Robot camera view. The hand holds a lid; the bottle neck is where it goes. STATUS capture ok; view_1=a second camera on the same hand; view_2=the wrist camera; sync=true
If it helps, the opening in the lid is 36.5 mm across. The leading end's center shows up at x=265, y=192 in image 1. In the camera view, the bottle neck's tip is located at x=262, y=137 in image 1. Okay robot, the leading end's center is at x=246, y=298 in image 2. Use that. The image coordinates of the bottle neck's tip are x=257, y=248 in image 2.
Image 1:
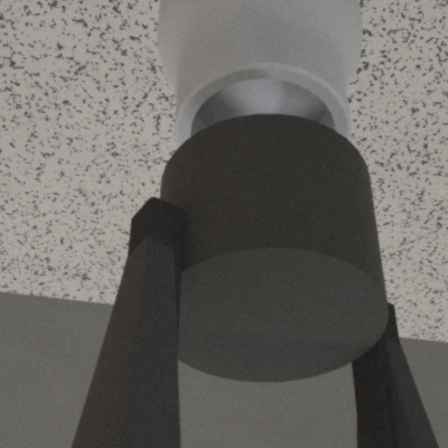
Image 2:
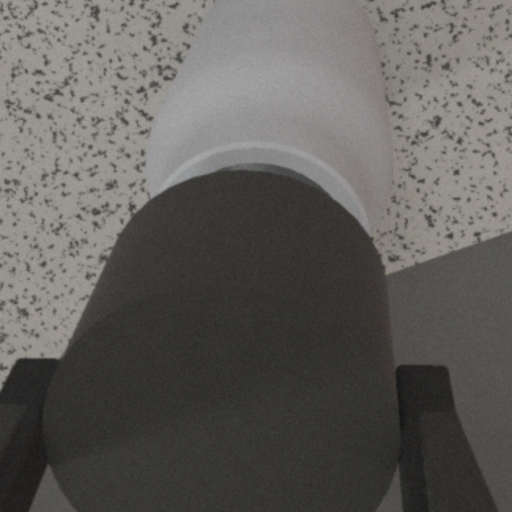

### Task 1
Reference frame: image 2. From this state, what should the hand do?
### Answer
It's lined up and straight, so slide it straight on.
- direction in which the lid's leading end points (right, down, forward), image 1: [-0.01, -0.80, 0.60]
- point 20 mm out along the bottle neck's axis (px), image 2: x=246, y=321
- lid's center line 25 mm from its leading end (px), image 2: x=226, y=414
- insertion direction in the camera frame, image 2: [0.00, -0.36, 0.93]
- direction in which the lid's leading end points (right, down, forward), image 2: [0.00, -0.36, 0.93]
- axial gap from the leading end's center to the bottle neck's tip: 14.6 mm
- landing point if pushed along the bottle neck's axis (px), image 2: x=255, y=247
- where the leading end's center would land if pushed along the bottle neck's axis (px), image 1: x=263, y=138

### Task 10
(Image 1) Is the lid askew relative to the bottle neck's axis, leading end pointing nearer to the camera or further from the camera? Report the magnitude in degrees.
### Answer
0°

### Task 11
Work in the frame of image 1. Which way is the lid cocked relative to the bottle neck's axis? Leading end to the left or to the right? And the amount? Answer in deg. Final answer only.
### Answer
0°
